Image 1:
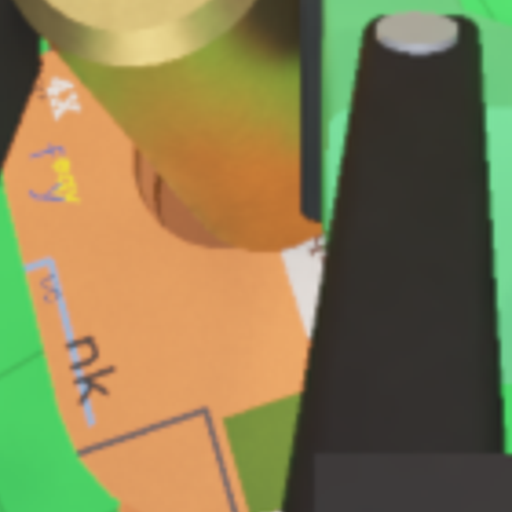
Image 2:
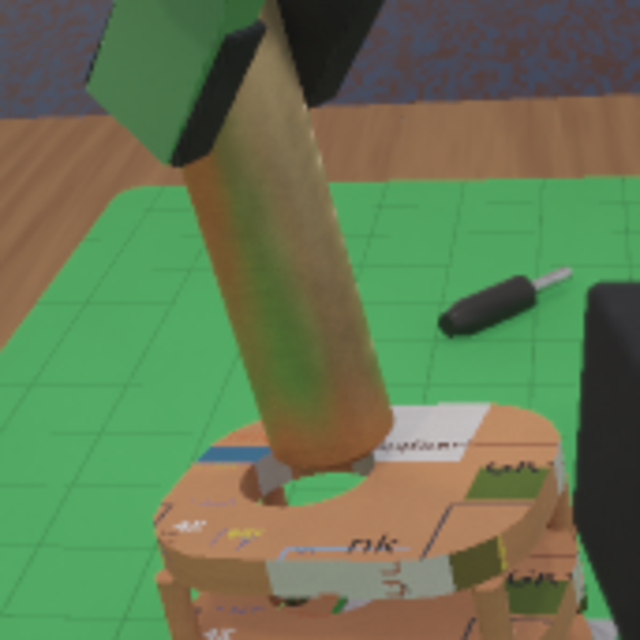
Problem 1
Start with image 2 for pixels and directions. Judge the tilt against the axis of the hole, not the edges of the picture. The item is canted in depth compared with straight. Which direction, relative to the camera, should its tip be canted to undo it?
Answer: Toward the camera
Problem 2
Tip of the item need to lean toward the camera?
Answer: Yes
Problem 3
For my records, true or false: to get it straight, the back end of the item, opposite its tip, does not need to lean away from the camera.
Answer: False
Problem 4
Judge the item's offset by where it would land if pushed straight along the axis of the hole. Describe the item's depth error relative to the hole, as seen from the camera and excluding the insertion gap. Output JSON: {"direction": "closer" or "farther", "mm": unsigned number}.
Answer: {"direction": "farther", "mm": 3}
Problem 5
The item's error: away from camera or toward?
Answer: Away from the camera.
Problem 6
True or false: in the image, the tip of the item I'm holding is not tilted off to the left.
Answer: True
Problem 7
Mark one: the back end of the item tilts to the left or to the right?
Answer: left
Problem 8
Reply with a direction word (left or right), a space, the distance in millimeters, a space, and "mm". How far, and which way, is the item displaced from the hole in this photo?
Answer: right 6 mm
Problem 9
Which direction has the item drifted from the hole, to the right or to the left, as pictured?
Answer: It has drifted to the right.
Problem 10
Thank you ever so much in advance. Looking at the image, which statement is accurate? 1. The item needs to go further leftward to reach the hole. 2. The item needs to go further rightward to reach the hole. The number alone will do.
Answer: 1
